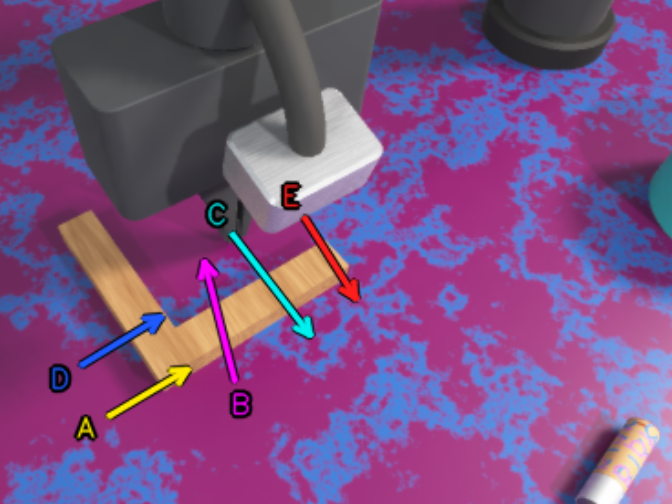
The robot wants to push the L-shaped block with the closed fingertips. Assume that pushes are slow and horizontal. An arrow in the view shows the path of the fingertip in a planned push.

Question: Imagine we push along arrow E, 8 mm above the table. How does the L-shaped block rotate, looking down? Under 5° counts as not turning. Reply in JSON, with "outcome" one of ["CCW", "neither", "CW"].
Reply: {"outcome": "CW"}
